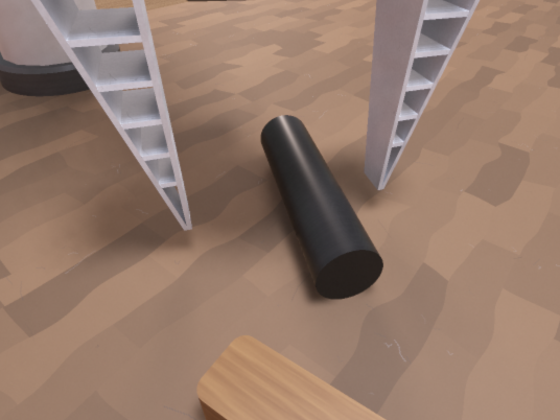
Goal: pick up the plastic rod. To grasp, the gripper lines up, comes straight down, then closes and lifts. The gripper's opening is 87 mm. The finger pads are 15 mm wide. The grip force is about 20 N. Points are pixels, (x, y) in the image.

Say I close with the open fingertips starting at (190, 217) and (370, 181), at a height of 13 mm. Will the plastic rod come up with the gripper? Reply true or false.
true
